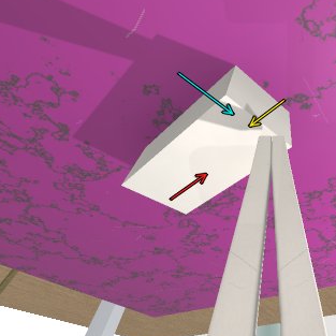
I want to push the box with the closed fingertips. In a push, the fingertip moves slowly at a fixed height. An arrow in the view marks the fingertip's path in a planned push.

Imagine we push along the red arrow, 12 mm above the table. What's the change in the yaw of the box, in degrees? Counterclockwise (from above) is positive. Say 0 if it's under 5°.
12
